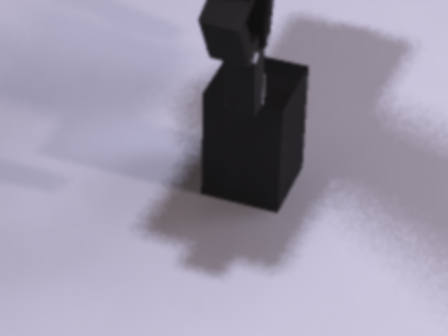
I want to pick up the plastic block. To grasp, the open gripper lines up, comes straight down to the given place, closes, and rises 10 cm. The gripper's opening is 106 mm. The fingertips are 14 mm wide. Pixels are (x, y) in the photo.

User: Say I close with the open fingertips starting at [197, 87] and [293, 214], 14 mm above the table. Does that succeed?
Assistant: Yes
